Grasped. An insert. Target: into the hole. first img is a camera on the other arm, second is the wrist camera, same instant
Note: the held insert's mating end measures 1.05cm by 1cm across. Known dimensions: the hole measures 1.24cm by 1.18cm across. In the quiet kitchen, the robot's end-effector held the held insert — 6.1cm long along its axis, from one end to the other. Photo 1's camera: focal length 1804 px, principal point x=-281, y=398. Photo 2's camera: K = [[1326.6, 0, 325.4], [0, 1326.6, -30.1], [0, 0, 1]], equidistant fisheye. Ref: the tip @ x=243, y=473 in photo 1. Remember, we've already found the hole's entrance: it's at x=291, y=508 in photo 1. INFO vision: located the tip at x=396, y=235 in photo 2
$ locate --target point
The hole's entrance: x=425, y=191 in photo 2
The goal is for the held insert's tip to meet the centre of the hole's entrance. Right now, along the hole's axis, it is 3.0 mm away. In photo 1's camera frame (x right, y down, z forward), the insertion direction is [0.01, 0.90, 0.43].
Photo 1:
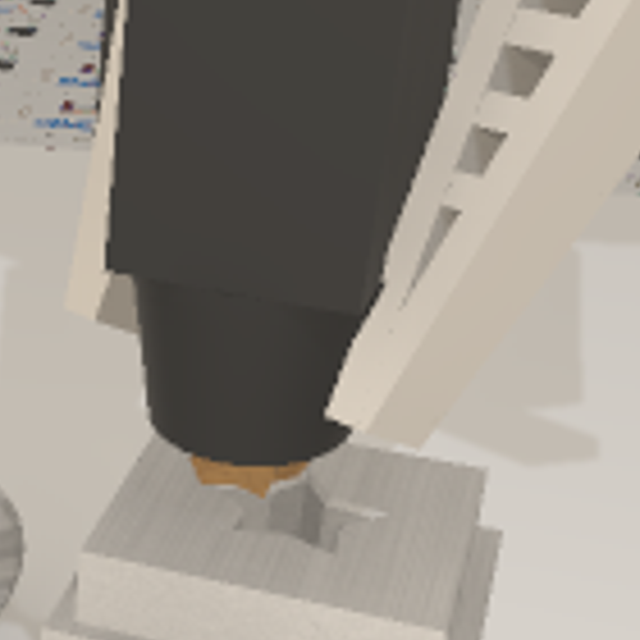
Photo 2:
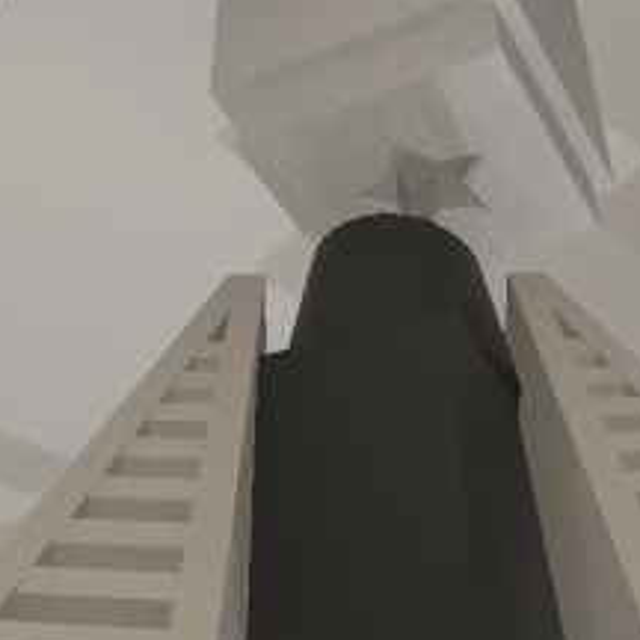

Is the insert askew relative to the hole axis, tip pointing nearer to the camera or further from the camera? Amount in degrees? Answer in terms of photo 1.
0 degrees

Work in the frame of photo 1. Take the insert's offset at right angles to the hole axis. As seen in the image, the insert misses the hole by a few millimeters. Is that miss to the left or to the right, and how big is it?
To the left, 4.1 mm

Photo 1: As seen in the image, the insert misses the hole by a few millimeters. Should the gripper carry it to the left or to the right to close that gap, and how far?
To the right, 4.1 mm

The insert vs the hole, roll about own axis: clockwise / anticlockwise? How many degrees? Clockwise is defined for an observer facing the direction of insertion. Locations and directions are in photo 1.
Clockwise, 3 degrees

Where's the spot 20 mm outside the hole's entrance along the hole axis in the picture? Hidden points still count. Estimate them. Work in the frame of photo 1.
x=324, y=277

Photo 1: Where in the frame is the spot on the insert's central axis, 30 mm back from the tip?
x=288, y=110

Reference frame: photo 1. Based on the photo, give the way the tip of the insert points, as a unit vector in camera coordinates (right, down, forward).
[0.01, 0.90, 0.43]

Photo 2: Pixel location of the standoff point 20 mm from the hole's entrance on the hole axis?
x=437, y=360

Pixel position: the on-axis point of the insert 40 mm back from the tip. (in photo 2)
x=412, y=616

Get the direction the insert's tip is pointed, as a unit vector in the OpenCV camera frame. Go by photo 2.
[0.00, -0.62, 0.79]

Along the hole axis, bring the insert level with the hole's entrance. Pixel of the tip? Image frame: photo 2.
x=394, y=212

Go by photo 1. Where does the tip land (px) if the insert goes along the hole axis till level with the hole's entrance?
x=239, y=506

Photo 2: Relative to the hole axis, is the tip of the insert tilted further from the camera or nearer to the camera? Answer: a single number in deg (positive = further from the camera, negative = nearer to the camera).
0

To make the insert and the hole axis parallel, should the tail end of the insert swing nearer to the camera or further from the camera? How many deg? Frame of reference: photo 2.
0 degrees
